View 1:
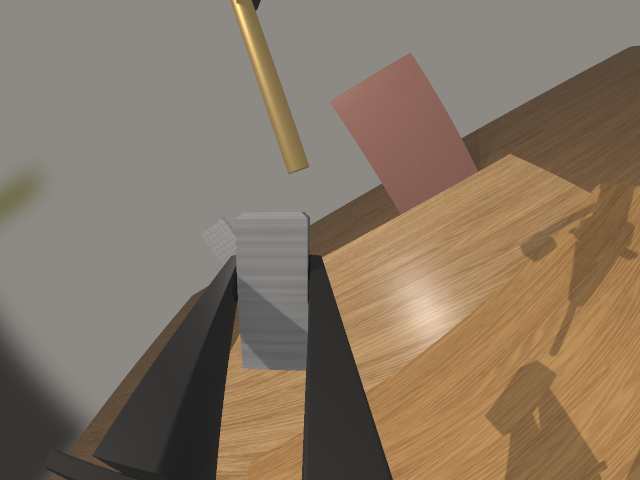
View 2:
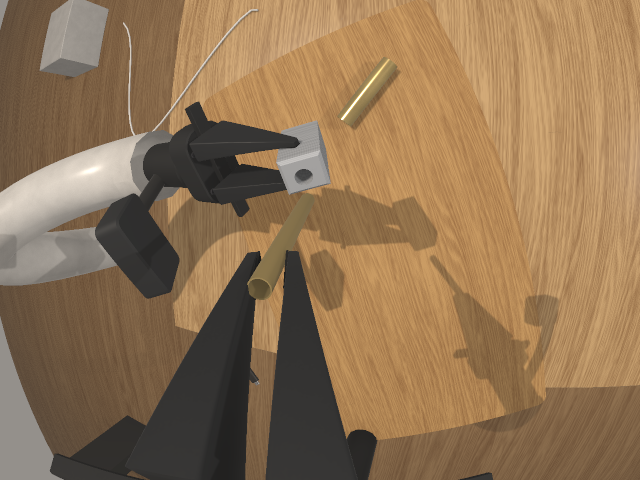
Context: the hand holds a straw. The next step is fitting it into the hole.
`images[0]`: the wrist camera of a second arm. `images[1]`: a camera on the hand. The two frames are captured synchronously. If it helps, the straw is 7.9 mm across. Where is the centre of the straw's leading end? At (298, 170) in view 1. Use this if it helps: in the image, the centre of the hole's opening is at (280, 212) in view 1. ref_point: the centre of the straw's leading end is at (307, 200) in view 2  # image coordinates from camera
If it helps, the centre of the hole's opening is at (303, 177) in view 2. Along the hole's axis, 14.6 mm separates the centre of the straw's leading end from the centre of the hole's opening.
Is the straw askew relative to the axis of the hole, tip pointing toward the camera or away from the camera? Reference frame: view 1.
away
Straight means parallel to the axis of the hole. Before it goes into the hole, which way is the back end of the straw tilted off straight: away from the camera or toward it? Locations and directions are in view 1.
The back end is tilted 3° toward the camera.
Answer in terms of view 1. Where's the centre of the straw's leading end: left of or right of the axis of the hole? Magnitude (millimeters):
7 mm right
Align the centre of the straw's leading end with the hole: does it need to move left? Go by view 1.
yes
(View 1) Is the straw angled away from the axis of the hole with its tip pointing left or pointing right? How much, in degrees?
19 degrees right
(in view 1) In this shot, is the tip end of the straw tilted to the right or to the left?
It's tilted to the right.
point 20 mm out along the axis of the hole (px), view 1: (280, 155)
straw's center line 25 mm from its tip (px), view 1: (276, 104)
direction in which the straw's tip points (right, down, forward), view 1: [0.32, 0.94, 0.15]
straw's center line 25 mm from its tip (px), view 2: (299, 214)
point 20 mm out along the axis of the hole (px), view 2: (303, 195)
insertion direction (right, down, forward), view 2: [-0.04, -0.64, 0.77]
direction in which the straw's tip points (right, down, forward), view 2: [0.12, -0.39, 0.91]
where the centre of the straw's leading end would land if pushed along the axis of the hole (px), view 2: (307, 186)
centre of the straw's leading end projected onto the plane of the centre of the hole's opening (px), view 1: (298, 211)
